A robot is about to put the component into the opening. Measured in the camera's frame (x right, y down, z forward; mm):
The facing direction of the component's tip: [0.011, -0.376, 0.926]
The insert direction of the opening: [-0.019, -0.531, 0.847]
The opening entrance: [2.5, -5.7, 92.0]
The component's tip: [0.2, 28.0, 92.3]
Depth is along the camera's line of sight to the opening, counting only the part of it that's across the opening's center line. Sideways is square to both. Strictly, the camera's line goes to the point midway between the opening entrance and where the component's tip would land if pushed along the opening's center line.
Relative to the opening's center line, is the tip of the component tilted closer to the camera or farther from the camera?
farther

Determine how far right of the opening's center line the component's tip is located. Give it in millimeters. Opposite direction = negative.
-4.0

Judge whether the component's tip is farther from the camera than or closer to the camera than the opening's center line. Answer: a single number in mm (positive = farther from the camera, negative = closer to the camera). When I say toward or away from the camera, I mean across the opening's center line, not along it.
28.5

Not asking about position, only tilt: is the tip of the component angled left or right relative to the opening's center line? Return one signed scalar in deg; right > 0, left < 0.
1
